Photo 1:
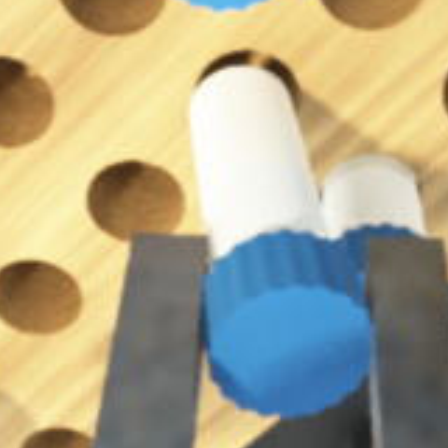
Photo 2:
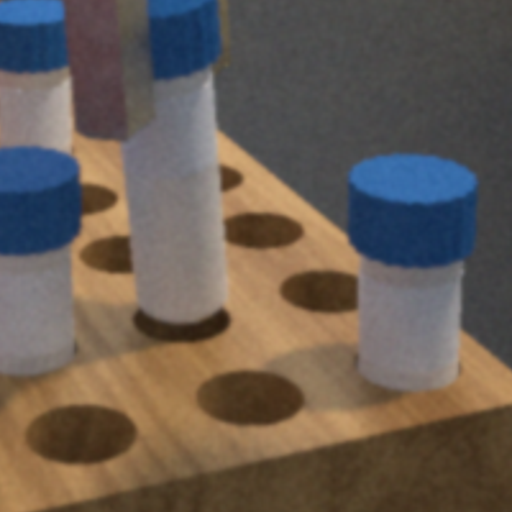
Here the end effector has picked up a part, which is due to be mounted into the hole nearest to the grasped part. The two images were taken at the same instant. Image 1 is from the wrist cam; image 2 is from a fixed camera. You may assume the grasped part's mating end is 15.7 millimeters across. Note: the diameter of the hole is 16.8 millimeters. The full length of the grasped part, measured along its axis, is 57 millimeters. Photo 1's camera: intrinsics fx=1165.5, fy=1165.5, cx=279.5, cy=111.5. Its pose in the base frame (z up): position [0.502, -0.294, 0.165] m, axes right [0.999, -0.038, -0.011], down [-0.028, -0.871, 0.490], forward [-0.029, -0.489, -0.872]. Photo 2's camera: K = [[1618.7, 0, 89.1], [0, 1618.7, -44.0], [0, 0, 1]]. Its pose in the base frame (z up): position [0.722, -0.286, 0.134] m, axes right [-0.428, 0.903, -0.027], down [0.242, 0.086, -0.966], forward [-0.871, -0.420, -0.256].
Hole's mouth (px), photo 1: (247, 97)
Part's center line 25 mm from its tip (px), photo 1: (259, 197)
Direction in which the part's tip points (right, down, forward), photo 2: [0.10, 0.92, 0.37]
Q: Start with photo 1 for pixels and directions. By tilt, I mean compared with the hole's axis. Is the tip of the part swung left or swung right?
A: It's swung left.
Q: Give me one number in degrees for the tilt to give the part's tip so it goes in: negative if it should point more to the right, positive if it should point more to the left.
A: -8°
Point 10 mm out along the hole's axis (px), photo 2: (180, 265)
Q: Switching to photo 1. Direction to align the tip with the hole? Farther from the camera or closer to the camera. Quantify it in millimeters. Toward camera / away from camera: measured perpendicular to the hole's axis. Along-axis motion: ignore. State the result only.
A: 0 mm
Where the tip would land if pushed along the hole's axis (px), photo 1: (241, 98)
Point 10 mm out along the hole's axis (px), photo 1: (245, 129)
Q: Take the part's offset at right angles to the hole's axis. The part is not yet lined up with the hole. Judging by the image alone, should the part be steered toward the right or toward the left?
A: Toward the right
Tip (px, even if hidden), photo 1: (240, 108)
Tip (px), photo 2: (182, 299)
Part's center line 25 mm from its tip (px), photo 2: (171, 170)
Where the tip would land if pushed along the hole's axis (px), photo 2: (183, 316)
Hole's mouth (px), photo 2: (181, 319)
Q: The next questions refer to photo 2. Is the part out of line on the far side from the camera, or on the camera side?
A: On the far side from the camera, 1 mm.
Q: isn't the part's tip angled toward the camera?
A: no
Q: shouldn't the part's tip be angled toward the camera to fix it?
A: yes
